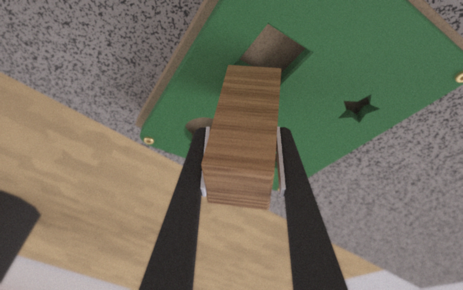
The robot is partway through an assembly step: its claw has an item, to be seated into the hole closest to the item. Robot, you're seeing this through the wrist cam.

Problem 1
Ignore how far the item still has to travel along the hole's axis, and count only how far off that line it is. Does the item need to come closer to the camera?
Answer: Yes.

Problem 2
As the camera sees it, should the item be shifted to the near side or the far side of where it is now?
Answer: the near side

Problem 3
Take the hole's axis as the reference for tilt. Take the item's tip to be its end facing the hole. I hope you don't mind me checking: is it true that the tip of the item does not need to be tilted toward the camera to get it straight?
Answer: No

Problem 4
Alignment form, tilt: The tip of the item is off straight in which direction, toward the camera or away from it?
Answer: The tip is off straight by 5° away from the camera.

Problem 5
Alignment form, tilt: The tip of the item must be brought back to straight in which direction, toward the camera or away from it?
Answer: The tip must be brought back 5° toward the camera.

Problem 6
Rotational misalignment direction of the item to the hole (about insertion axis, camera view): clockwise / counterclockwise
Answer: counterclockwise

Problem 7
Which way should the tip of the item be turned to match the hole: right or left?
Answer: Left

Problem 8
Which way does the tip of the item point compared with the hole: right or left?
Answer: Right

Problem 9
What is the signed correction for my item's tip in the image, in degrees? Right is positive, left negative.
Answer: -7°

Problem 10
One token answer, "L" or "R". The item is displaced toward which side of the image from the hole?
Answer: L

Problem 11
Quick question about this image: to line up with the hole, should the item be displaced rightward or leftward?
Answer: It should be displaced rightward.

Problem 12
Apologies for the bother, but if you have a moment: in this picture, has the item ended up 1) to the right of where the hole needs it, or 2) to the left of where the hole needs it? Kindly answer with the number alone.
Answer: 2
